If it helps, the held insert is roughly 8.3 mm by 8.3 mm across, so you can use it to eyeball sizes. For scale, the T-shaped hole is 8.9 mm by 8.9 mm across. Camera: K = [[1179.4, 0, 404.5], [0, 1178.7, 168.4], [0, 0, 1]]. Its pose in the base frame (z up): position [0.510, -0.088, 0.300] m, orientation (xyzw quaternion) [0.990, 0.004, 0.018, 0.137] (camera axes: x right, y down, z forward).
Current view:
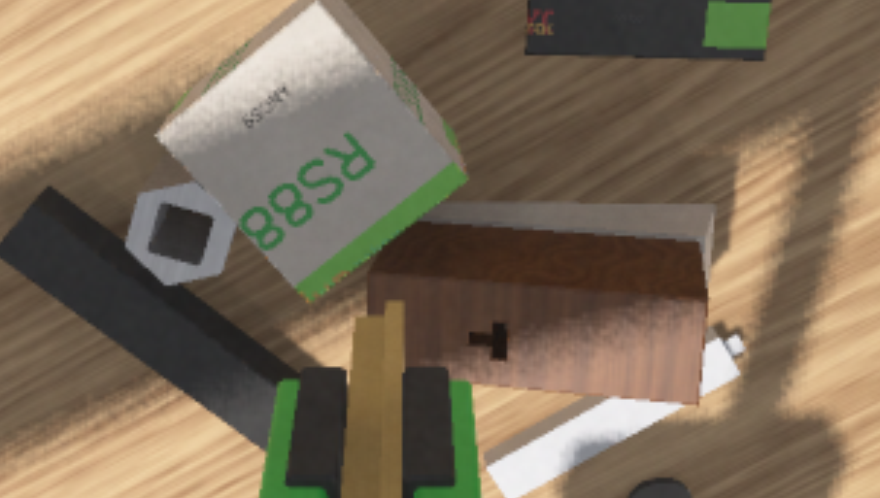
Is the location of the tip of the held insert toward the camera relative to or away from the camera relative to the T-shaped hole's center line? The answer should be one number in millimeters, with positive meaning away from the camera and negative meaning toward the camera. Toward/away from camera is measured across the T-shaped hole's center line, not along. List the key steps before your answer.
Tip at (378, 322), T-shaped hole at (487, 340)
Gap along the axis ≈ 61.3 mm
Pushed straight in, it lands at (436, 214)
Its miss has a component of 97.4 px toward the camera
Scale that way ≈ 4.16 px/mm
Offset = 97.4 / 4.16 = 23.4 mm
=> -23.4

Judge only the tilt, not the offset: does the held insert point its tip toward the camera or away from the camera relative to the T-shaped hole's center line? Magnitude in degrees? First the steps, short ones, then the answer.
Tip at (378, 322)
30 mm back along its center line: (374, 427)
If it were straight, that would be at (336, 400)
The difference has a component of 13.2 px away from the camera
At about 5.98 px/mm, that's 13.2 / 5.98 = 2.2 mm
Its tail end leans asin(2.2 / 30) = 4° that way, so its tip points toward the camera
=> Toward, 4 degrees

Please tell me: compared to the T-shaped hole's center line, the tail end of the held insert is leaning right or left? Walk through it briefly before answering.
Tip at (378, 322)
30 mm back along its center line: (374, 427)
If it were straight, that would be at (336, 400)
The difference has a component of 44.8 px right
At about 6.77 px/mm, that's 44.8 / 6.77 = 6.6 mm
Its tail end leans asin(6.6 / 30) = 13° that way, so its tip points left
=> Right

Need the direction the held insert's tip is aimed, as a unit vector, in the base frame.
[0.03, 0.14, -0.99]

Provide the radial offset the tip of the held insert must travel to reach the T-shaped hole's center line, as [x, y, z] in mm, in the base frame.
[12.1, -28.9, 2.7]

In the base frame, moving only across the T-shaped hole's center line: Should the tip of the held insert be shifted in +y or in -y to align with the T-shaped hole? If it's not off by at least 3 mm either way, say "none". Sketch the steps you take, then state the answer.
Move right ≈ 21.0 mm, along [0.92, -0.32, 0.21]
Move away from the camera ≈ 23.4 mm, along [-0.31, -0.95, -0.07]
y: 21.0 × -0.32 + 23.4 × -0.95 = -28.9 mm
=> -y

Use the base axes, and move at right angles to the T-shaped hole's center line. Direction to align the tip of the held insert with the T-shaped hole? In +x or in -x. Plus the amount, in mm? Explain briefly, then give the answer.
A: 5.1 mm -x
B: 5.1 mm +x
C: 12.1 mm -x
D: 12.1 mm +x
Move right ≈ 21.0 mm, along [0.92, -0.32, 0.21]
Move away from the camera ≈ 23.4 mm, along [-0.31, -0.95, -0.07]
x: 21.0 × 0.92 + 23.4 × -0.31 = 12.1 mm
=> D

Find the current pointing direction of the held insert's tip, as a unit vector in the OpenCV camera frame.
[0.00, -0.40, 0.92]

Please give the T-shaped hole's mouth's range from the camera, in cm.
26.9 cm

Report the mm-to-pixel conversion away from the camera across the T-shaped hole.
4.1

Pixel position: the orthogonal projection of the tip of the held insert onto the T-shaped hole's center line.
(446, 480)
